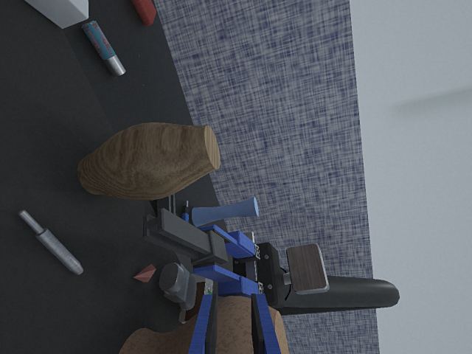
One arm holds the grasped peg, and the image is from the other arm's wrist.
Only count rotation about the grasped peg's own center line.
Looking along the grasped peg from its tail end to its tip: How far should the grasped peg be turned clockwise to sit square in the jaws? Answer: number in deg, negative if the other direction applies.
-10.2
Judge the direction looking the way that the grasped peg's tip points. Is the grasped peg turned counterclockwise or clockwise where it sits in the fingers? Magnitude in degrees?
10.2° clockwise
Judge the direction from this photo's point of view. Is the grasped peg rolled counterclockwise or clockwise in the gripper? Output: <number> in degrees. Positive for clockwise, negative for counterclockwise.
-10.2
